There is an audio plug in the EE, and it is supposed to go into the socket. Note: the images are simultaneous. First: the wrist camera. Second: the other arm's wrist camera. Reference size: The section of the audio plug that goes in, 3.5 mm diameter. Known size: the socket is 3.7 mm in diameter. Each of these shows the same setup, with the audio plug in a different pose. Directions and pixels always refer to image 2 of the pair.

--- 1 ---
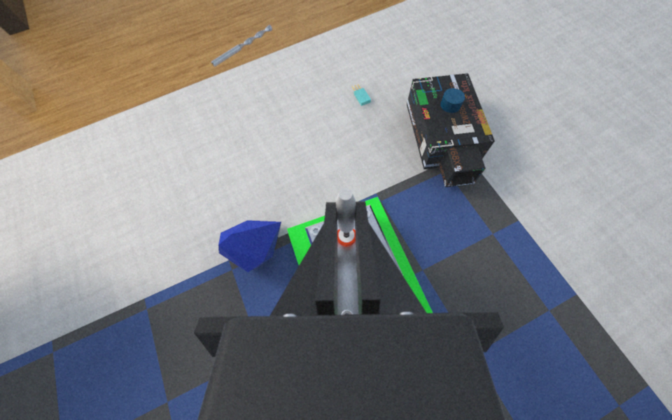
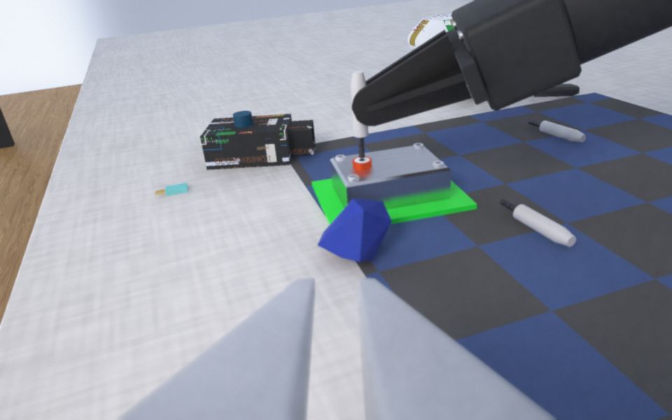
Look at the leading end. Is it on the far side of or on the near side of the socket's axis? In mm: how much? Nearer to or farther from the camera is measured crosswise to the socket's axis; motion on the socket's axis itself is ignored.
0.0 mm
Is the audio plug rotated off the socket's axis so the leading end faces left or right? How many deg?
0°
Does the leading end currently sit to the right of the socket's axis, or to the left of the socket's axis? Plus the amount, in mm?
right, 0.1 mm
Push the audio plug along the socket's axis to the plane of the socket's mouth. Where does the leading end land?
(362, 160)
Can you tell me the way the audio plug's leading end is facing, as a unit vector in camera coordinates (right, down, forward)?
[0.07, 0.88, 0.47]

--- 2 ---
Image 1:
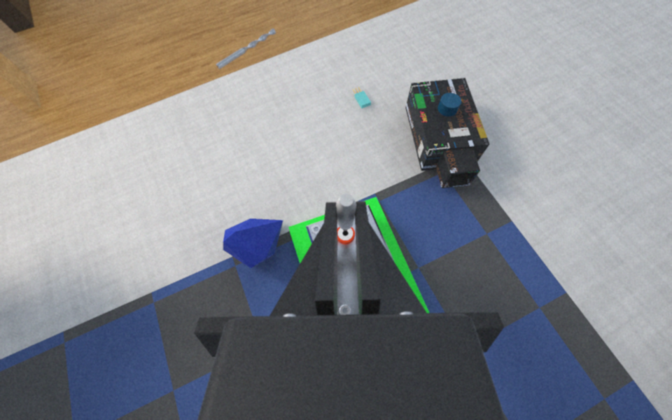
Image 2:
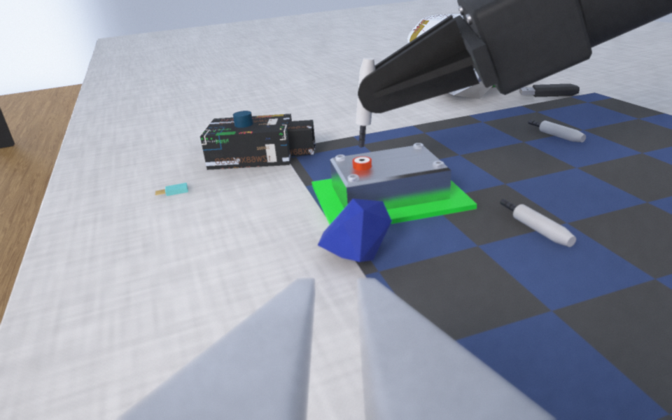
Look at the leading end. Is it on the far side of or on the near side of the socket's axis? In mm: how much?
0.0 mm
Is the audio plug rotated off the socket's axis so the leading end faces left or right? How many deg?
left, 7°
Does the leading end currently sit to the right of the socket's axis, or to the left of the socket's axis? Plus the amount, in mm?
0.0 mm
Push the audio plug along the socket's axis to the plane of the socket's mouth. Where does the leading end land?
(362, 160)
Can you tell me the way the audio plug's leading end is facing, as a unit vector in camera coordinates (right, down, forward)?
[-0.05, 0.88, 0.47]

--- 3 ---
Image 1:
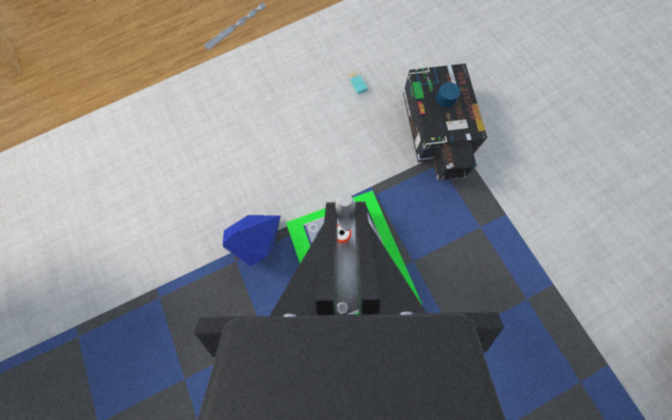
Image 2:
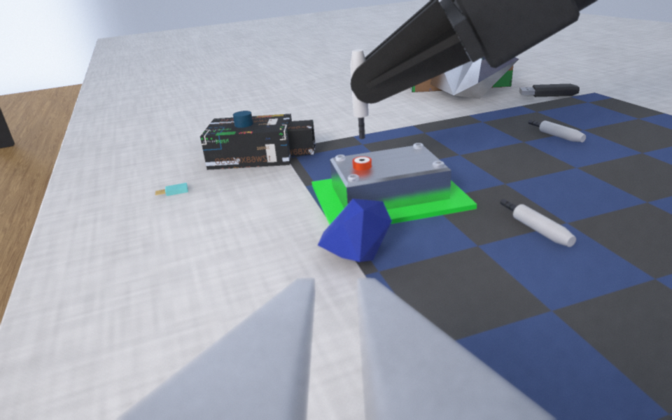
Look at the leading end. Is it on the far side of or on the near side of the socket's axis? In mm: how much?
far side, 3.0 mm
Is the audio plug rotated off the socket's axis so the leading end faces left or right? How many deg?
0°
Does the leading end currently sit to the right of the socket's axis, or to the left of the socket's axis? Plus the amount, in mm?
right, 0.7 mm
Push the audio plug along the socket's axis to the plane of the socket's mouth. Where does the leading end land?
(363, 158)
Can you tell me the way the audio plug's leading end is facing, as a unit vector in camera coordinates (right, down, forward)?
[0.08, 0.87, 0.48]

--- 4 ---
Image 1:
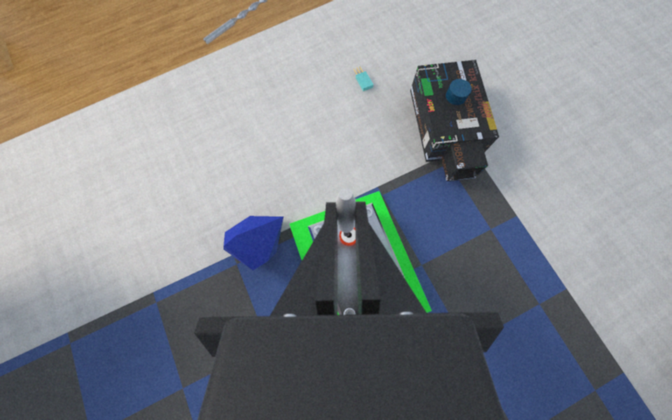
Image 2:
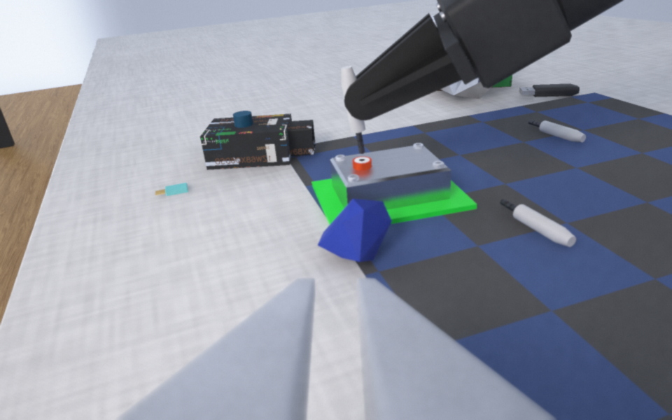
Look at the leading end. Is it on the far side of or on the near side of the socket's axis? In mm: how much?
near side, 1.5 mm
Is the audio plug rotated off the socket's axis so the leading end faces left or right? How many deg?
right, 7°
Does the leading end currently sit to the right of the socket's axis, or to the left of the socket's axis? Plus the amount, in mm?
right, 0.4 mm
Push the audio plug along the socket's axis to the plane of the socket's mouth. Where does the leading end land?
(362, 161)
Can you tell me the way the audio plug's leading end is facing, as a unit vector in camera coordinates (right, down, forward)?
[0.19, 0.87, 0.46]

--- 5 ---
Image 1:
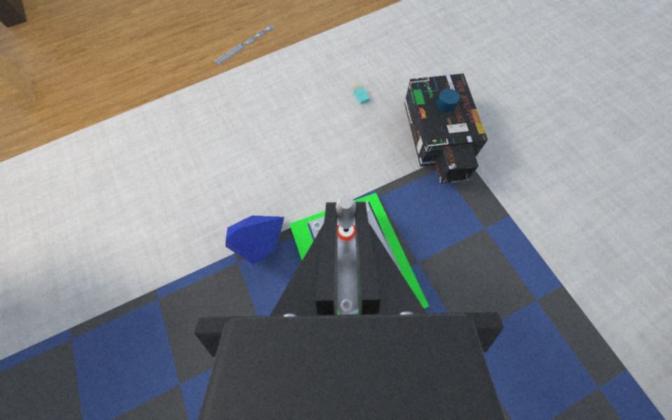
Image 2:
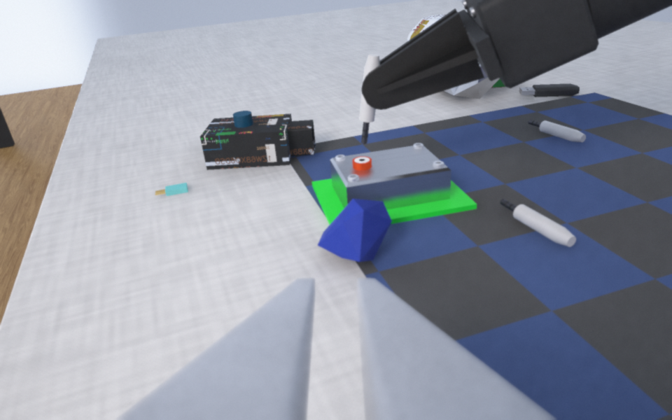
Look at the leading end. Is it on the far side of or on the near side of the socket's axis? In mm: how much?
near side, 0.1 mm
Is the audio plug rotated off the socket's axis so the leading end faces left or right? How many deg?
left, 8°
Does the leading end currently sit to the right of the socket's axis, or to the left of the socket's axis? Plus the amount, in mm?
right, 1.6 mm
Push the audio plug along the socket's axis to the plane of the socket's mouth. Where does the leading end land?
(364, 160)
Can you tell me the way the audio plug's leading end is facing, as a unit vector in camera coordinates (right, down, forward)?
[-0.08, 0.87, 0.48]

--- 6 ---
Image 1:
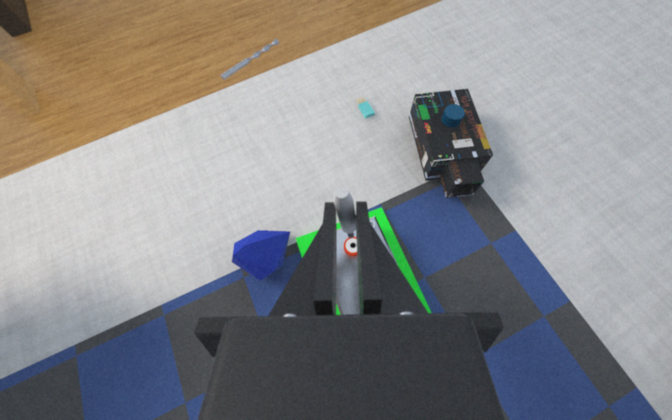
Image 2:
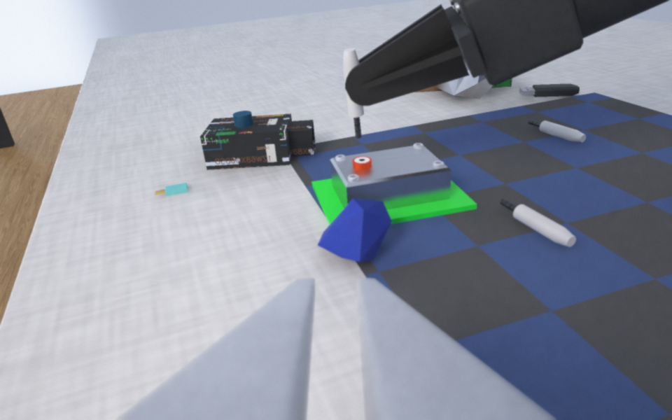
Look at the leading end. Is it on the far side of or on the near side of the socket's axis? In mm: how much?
near side, 1.2 mm
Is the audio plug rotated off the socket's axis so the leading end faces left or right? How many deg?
right, 3°
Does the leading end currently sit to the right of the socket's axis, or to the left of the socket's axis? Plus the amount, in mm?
left, 1.2 mm
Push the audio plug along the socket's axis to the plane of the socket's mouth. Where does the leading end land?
(359, 160)
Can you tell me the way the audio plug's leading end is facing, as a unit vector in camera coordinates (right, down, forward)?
[0.12, 0.83, 0.54]
